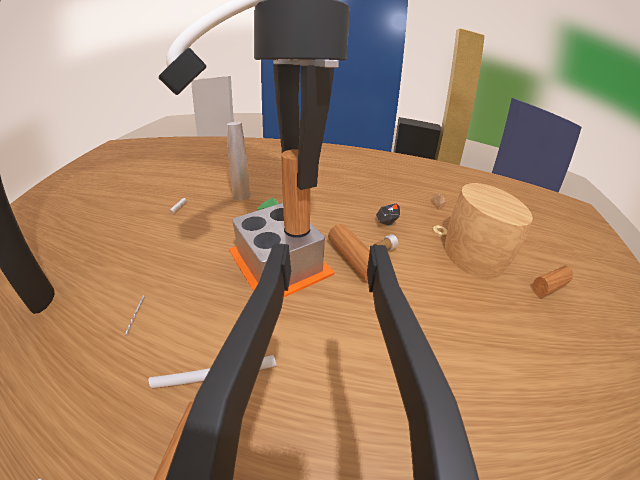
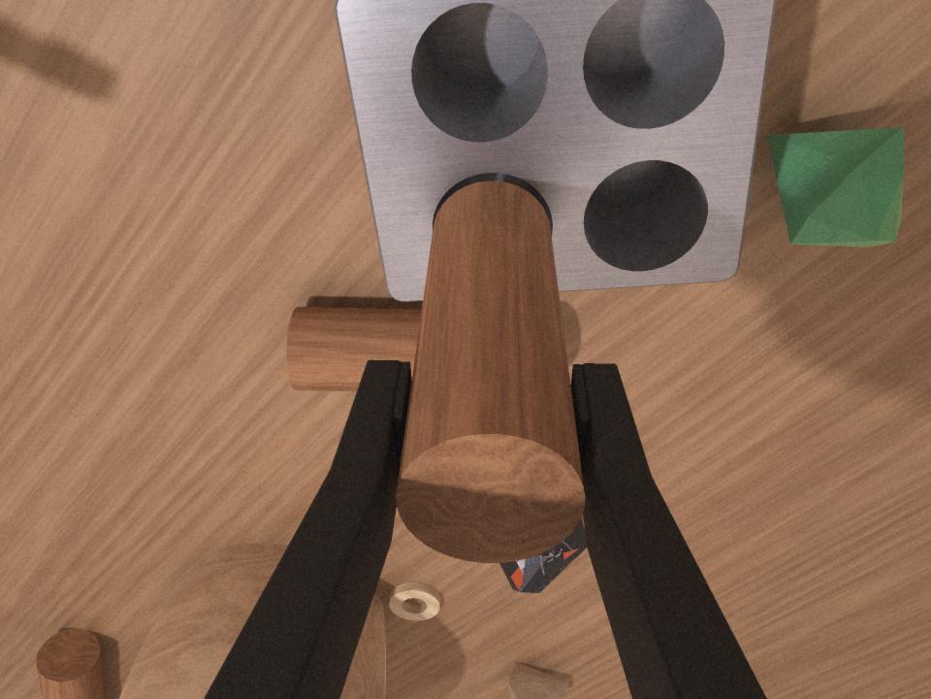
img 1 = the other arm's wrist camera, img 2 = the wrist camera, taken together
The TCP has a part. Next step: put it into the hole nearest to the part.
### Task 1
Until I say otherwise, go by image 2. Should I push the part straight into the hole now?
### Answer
Yes. It's lined up and straight, so push it straight in.
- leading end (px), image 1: x=297, y=227
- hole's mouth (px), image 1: x=297, y=229
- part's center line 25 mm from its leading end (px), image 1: x=296, y=209
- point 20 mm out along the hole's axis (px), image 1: x=296, y=215
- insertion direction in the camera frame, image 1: [-0.03, 0.79, 0.61]
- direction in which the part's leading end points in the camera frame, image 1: [-0.03, 0.79, 0.61]
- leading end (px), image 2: x=491, y=236
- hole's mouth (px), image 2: x=492, y=229
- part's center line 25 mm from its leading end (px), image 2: x=491, y=286
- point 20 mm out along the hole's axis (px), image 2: x=491, y=268
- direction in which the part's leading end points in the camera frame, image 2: [0.03, -0.60, 0.80]
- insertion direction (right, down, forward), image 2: [0.03, -0.60, 0.80]
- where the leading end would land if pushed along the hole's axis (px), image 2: x=491, y=229
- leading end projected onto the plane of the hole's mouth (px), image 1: x=297, y=229
